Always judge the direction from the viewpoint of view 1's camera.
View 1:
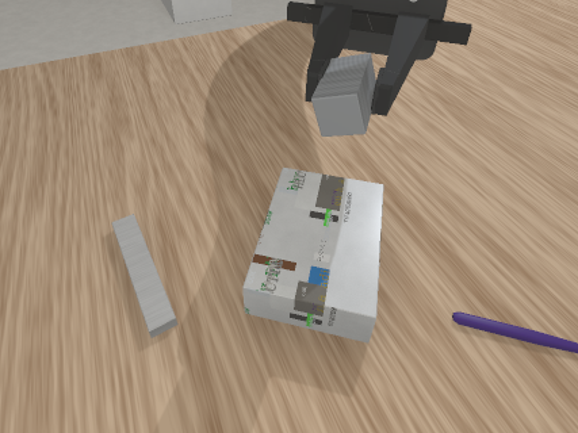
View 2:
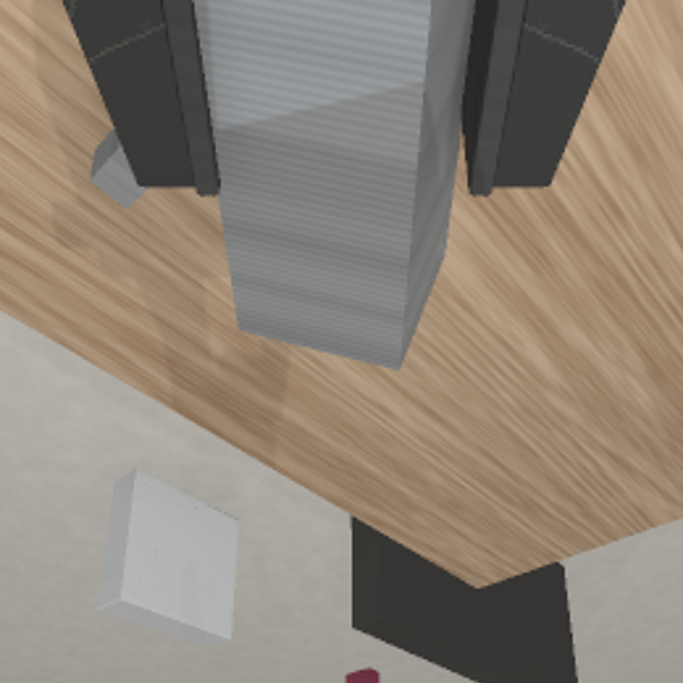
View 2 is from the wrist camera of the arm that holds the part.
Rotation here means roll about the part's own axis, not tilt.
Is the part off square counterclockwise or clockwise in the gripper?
counterclockwise
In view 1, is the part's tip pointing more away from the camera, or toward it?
toward
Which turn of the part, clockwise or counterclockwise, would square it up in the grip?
clockwise
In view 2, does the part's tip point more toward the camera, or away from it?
away
